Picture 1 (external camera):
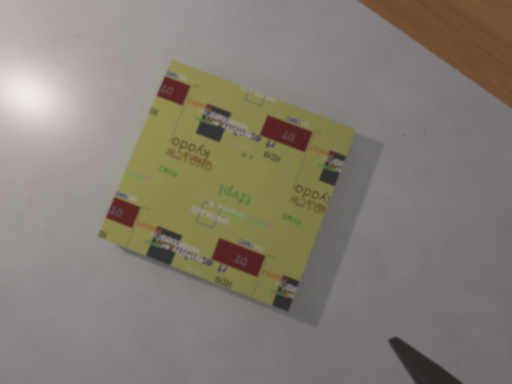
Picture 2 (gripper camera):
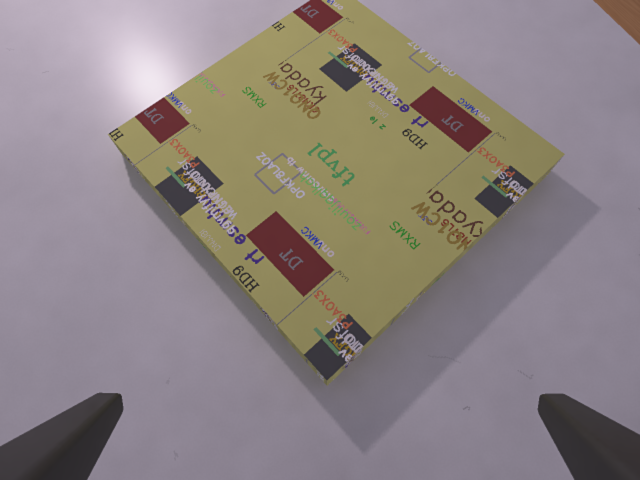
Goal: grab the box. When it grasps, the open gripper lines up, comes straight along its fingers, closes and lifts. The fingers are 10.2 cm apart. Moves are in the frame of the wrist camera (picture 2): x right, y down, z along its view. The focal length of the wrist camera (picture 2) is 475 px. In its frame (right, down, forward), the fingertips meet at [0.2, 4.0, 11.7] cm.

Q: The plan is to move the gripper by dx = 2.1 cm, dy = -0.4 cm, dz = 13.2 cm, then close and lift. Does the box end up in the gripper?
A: No

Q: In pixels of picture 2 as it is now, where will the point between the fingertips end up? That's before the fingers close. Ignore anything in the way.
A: [364, 308]
